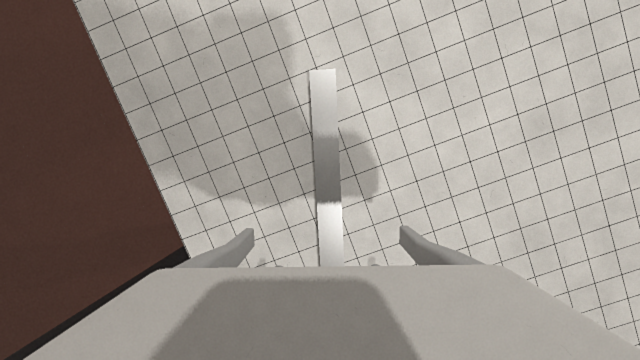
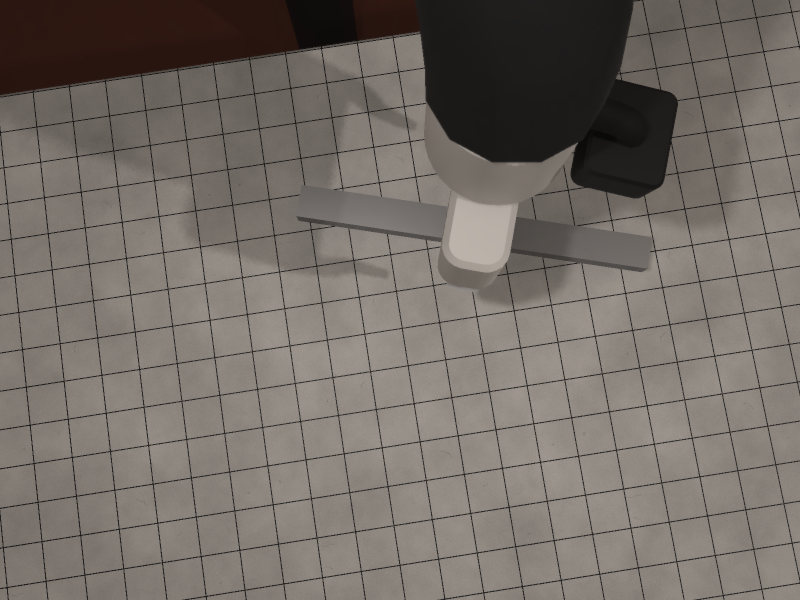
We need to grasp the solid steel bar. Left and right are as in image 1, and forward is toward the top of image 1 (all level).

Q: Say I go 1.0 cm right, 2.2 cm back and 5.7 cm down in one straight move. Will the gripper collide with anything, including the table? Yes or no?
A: No
